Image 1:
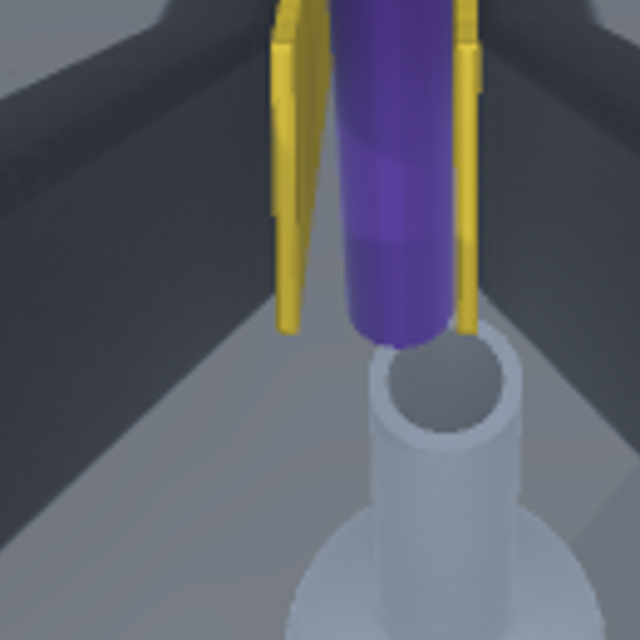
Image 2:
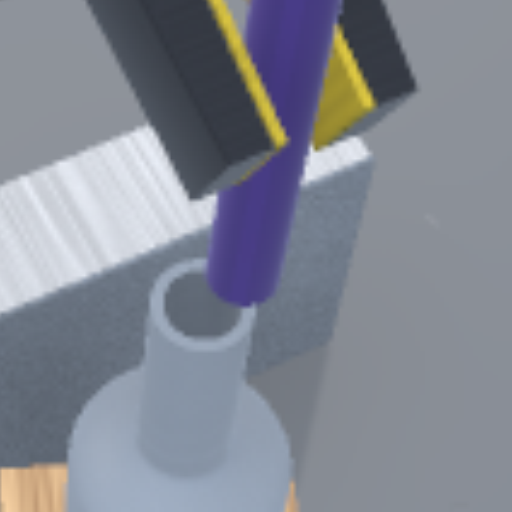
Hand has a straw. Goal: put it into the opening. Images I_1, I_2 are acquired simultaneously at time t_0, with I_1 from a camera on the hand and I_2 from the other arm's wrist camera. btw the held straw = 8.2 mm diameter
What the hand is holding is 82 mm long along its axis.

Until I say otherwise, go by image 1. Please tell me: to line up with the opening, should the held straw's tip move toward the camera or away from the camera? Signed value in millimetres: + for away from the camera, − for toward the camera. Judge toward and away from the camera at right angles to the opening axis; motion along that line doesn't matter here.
-2

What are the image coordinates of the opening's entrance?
(445, 379)

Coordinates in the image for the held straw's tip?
(400, 299)

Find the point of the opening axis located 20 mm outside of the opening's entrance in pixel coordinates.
(445, 211)

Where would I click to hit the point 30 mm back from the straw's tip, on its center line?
(391, 17)

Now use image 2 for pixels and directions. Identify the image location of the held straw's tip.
(242, 273)

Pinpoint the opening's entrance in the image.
(202, 304)

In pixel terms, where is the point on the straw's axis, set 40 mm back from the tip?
(285, 54)

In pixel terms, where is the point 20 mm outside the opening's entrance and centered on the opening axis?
(217, 207)

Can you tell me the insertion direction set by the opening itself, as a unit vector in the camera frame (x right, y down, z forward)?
[0.00, 0.57, 0.82]

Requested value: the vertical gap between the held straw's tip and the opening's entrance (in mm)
7 mm

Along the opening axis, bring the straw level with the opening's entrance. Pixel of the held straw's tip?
(237, 306)

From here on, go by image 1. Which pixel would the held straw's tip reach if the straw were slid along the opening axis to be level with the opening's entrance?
(402, 357)

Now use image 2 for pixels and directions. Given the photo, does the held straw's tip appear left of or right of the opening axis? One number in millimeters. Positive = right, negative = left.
+4

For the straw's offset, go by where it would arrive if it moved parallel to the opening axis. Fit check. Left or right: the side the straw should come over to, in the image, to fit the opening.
Left
